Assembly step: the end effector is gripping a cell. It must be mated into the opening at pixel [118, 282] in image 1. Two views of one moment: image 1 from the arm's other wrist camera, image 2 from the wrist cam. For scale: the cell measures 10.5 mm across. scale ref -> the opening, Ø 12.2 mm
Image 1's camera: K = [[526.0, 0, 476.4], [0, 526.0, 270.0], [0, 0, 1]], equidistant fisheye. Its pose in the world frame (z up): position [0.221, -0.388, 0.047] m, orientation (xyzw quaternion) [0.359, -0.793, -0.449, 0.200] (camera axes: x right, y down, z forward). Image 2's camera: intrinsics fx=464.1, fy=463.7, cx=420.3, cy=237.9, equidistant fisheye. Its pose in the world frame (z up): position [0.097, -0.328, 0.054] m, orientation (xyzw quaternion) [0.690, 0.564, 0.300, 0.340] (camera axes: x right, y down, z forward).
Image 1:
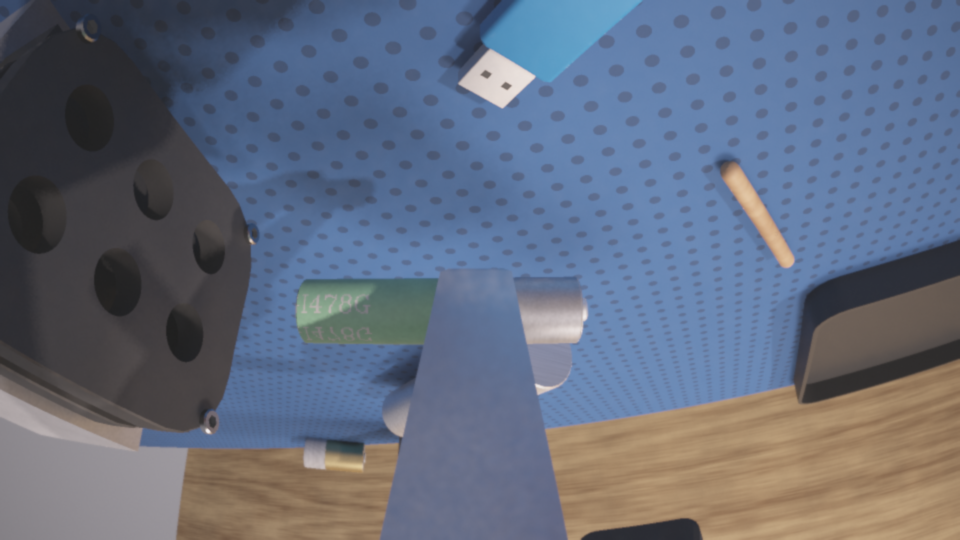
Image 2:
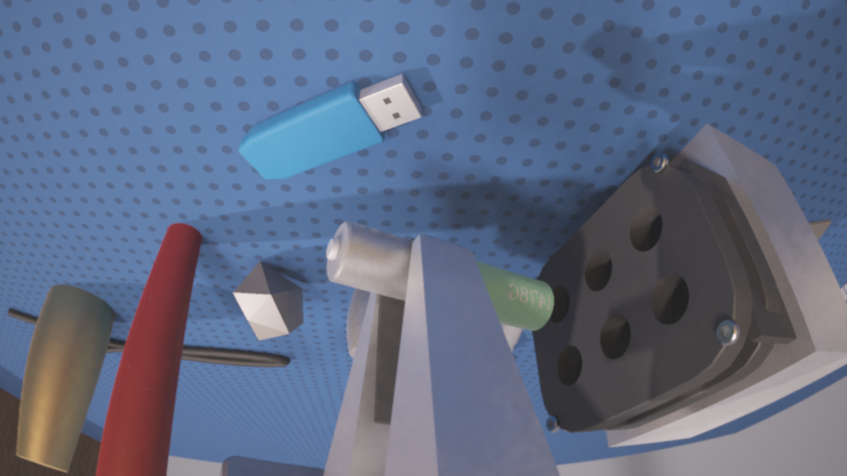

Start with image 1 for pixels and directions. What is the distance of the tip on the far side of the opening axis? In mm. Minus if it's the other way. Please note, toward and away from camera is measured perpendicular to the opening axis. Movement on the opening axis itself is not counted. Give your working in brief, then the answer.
Image 1: tip at [305, 311], opening at [118, 282]
Image 2: tip at [537, 306], opening at [614, 336]
Let g be the gap along the axis, d the offset away from image 1's camera, and s the offset downward in image 1
s ≈ 7.7 mm
In image 1 it looks 29.6 mm out along the axis: 0.67 g + 0.74 d - 0.04 s = 29.6
In image 2 it looks 16.8 mm out along the axis: 0.73 g - 0.34 d - 0.59 s = 16.8
Solving: g = 33.8 mm, d = 9.8 mm
Answer: 9.8

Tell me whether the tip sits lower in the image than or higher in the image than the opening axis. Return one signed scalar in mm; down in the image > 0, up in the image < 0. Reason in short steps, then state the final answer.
Tip at [305, 311], opening at [118, 282]
Gap along the axis ≈ 33.8 mm
Pushed straight in, it lands at [157, 320]
Its miss has a component of 41.7 px down in the image
Scale that way ≈ 5.42 px/mm
Offset = 41.7 / 5.42 = 7.7 mm
Answer: 7.7

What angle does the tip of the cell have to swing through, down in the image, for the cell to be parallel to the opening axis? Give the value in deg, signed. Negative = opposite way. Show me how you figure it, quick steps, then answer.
Tip at [305, 311]
30 mm back along its center line: [489, 310]
If it were straight, that would be at [486, 297]
The difference has a component of 15.6 px down in the image
At about 6.54 px/mm, that's 15.6 / 6.54 = 2.4 mm
Its back end leans asin(2.4 / 30) = 5° that way, so its tip points up in the image
Answer: 5

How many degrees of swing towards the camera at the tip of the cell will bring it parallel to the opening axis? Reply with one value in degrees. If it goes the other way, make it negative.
-8
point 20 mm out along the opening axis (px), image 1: [199, 272]
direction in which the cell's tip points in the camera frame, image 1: [-1.00, 0.01, 0.01]
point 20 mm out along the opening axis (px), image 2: [555, 330]
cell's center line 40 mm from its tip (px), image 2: [358, 256]
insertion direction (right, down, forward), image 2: [0.94, 0.18, 0.30]
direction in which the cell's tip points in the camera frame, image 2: [0.87, 0.28, 0.41]
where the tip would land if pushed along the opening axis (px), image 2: [647, 320]

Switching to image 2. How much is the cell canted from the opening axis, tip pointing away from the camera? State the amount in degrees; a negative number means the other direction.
8

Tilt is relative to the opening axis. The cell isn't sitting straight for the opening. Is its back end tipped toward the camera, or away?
Toward
